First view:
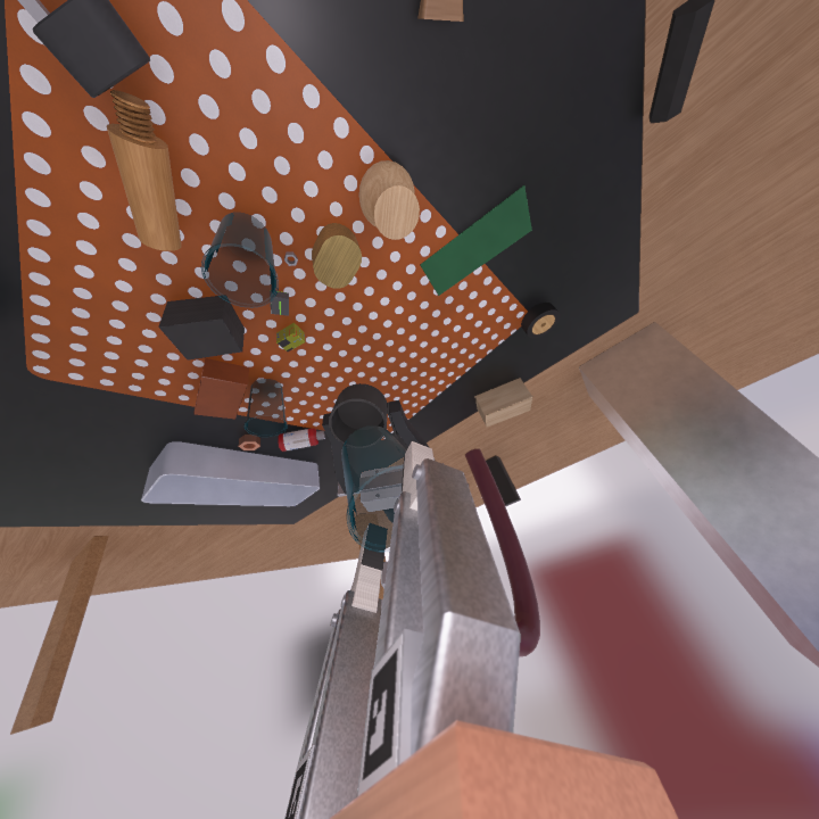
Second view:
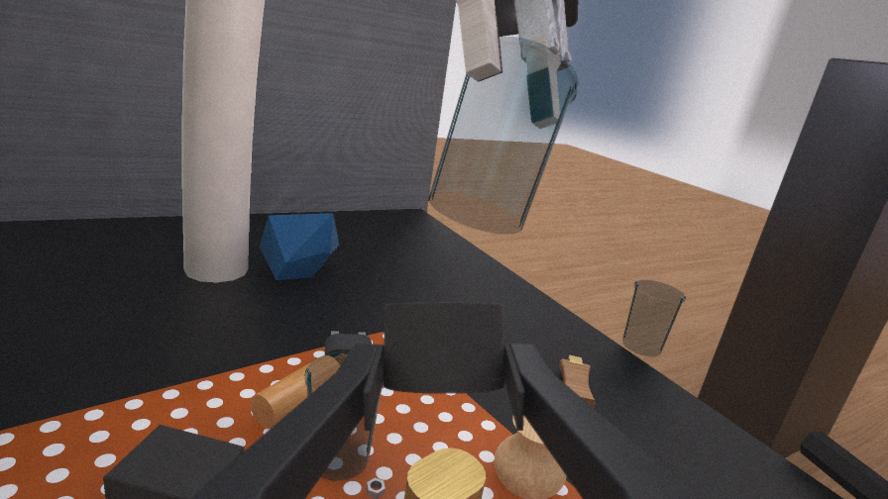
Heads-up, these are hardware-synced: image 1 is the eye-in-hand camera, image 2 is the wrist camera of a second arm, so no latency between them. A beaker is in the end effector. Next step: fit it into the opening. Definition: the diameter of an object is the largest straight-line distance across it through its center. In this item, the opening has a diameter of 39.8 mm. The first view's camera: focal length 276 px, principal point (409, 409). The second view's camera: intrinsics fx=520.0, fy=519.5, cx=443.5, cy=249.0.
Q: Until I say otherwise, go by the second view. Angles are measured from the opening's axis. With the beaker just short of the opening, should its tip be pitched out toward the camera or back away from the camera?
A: Back away from the camera

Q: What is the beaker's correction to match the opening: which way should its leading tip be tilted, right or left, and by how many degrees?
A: Right, 18.4 degrees

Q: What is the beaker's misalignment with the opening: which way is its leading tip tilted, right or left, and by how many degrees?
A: Left, 18.4 degrees

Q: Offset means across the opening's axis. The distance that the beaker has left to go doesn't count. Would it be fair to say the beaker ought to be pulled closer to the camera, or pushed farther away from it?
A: pushed

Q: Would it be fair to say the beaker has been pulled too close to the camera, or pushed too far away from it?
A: pulled

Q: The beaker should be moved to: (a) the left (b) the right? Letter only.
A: a

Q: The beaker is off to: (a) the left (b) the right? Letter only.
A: b

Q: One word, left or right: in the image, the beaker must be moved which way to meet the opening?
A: left
